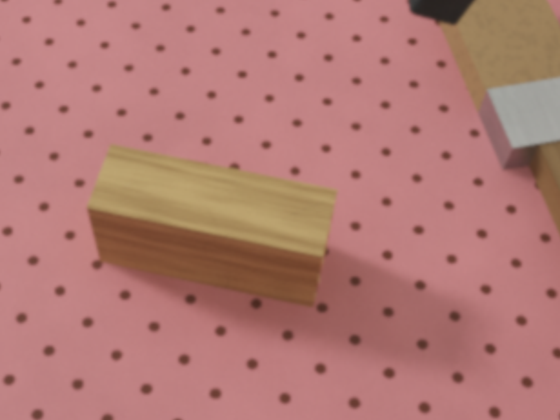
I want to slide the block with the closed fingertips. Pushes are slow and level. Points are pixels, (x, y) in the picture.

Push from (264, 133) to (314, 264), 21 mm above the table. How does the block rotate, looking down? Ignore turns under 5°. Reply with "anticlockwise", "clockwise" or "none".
clockwise
